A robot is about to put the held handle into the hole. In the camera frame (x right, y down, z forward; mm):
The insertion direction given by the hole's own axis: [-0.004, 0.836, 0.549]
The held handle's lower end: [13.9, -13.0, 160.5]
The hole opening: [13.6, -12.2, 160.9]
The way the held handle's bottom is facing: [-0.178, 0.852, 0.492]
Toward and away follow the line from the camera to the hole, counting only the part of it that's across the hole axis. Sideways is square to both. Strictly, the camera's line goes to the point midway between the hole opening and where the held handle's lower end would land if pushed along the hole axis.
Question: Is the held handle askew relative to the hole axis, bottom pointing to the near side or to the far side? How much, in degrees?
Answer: 4° to the near side
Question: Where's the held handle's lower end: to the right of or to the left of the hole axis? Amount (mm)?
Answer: 0 mm
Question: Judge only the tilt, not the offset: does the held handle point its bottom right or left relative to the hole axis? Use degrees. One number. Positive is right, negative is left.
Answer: -10
